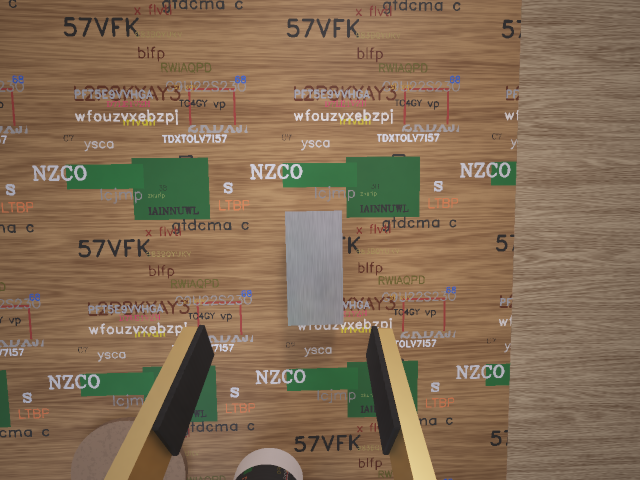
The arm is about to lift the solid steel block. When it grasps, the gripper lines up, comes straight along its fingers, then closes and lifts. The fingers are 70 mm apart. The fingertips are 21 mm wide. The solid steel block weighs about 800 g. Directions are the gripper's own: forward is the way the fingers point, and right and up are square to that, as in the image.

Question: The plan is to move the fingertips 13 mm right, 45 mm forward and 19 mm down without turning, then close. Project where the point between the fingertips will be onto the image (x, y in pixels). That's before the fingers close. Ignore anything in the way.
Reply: (318, 297)

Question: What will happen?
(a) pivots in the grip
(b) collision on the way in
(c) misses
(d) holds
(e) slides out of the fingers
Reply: c
